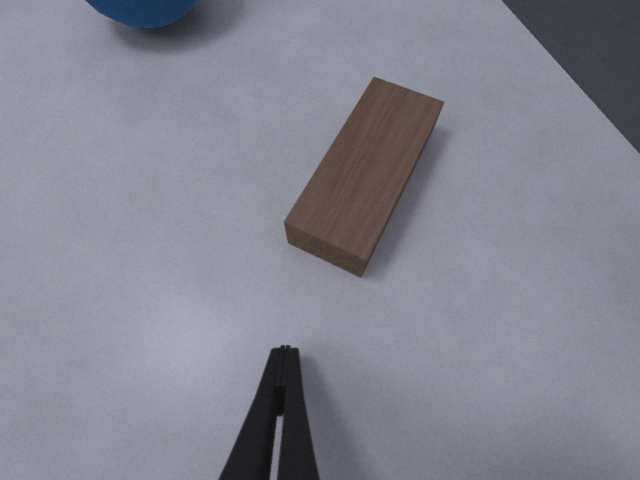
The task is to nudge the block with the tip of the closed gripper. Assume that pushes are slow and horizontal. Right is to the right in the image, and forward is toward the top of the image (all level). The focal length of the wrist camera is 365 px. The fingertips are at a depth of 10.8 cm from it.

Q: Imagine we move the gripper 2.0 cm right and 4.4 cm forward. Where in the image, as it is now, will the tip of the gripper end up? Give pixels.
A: (347, 226)

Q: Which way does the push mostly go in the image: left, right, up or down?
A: up

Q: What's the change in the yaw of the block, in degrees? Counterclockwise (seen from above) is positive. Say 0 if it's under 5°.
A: 0
